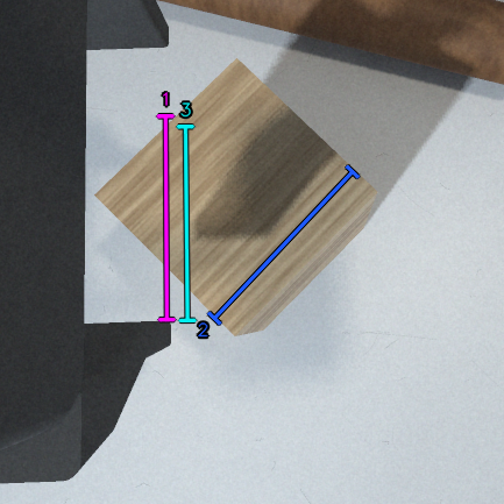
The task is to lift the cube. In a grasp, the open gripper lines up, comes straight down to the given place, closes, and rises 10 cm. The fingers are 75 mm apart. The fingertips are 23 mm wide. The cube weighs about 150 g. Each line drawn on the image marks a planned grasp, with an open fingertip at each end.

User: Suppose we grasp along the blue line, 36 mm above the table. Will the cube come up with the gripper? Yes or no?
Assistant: Yes
